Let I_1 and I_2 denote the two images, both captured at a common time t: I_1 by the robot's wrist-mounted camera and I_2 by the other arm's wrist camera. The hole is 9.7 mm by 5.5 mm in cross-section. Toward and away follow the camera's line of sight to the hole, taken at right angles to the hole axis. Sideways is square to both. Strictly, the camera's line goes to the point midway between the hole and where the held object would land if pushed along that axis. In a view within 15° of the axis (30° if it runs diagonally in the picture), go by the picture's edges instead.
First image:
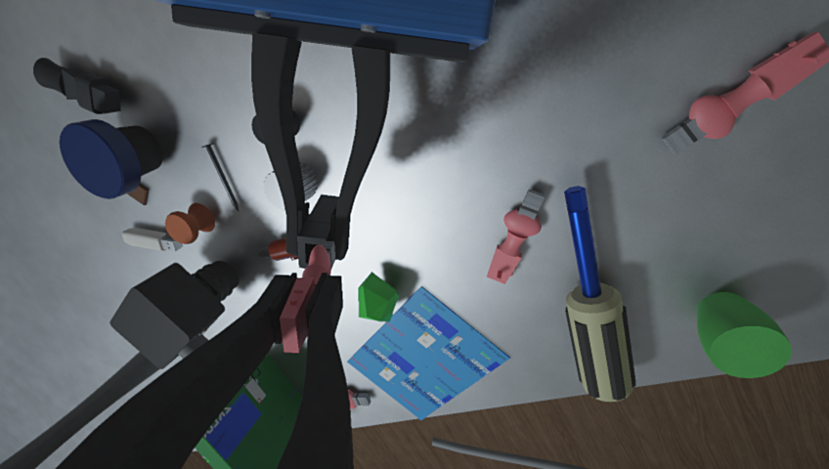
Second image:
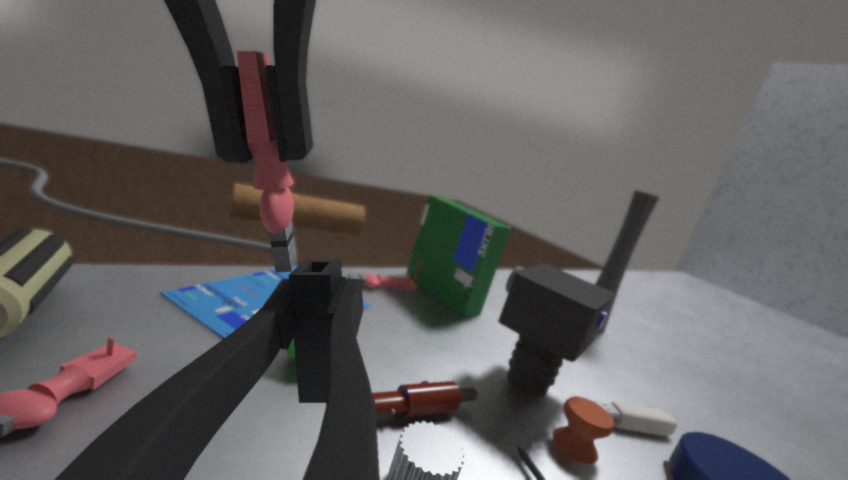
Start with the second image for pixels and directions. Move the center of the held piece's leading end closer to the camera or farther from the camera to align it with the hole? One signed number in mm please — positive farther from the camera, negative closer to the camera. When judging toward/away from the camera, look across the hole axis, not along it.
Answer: 1.1
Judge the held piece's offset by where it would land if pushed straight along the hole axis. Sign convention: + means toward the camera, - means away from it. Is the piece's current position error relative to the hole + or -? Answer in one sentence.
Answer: The error is +.
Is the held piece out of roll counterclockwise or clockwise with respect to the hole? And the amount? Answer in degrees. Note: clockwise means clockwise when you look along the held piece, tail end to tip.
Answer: Counterclockwise, 5.9 deg
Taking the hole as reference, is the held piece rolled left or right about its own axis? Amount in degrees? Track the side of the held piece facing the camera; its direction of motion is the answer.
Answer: Right, 5.9 deg
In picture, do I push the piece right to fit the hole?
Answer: Yes
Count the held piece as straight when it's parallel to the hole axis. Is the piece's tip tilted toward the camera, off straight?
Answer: No.
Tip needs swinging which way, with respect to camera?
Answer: Toward the camera.
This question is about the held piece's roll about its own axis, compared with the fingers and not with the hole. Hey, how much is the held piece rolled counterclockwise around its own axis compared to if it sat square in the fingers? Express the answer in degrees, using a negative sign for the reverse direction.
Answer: 0.0
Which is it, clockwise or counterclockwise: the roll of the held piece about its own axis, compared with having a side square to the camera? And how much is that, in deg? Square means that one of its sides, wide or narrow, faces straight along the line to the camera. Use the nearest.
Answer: Clockwise, 15.2 deg
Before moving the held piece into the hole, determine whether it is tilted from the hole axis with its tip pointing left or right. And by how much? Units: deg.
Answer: Right, 3.5 deg
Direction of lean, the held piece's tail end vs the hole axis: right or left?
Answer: Left
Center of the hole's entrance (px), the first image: [312, 254]
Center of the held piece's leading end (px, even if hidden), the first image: [329, 250]
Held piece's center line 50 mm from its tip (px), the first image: [295, 323]
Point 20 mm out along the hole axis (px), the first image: [298, 284]
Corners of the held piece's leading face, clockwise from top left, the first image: [323, 241], [334, 241], [335, 259], [325, 259]
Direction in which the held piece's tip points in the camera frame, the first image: [-0.01, -0.37, 0.93]
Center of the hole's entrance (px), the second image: [316, 266]
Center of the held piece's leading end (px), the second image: [286, 266]
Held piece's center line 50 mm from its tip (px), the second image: [257, 79]
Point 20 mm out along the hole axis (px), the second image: [312, 199]
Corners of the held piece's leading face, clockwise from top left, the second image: [282, 260], [296, 259], [291, 271], [276, 272]
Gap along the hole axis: 1.3 mm
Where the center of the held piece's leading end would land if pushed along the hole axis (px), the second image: [287, 270]
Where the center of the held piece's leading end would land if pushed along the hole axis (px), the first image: [330, 248]
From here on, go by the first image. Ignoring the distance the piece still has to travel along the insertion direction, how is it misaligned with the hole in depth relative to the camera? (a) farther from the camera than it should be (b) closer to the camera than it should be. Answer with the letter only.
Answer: b
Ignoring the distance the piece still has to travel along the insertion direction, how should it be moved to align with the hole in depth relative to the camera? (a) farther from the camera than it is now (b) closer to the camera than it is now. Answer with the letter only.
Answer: a
